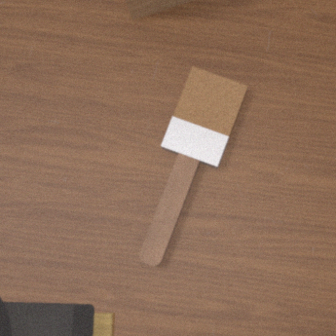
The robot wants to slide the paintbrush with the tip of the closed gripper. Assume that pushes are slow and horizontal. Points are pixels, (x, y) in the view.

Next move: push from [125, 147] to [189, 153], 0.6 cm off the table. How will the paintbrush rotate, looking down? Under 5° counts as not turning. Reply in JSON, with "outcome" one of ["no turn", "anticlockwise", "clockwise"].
{"outcome": "no turn"}
